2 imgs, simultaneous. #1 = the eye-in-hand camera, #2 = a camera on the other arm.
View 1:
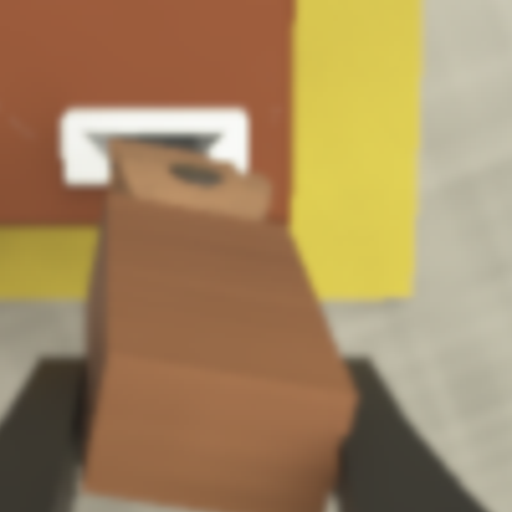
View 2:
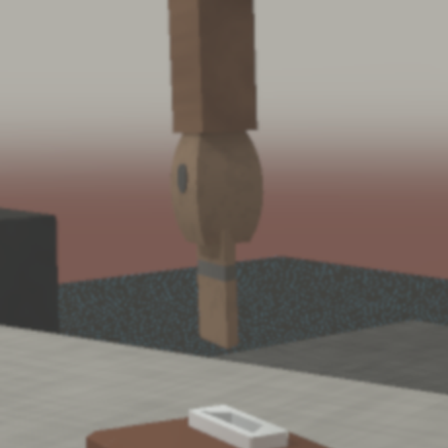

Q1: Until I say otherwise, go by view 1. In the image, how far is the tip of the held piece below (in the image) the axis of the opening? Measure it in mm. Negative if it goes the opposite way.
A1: -3
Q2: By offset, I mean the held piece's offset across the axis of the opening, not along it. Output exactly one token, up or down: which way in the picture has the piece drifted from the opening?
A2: up
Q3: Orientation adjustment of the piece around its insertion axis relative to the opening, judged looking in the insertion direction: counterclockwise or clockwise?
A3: counterclockwise
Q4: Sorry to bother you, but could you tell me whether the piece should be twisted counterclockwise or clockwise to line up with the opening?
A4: Counterclockwise
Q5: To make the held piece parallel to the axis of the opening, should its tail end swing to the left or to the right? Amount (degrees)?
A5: Left, 3 degrees
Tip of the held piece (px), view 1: [169, 160]
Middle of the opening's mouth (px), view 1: [154, 148]
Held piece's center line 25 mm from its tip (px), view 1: [178, 214]
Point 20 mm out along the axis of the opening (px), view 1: [152, 188]
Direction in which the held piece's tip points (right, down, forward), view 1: [-0.06, -0.30, 0.95]
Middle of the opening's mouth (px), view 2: [236, 420]
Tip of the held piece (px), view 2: [221, 342]
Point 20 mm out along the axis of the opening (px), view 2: [237, 326]
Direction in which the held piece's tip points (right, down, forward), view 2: [0.04, 0.98, 0.17]
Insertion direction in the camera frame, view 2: [0.01, 0.98, 0.20]
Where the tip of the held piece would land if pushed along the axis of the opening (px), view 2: [220, 419]
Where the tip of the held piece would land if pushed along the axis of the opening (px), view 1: [170, 130]
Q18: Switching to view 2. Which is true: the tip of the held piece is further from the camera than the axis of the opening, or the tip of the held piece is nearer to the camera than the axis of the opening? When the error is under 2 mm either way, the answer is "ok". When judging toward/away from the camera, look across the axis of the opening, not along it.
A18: ok
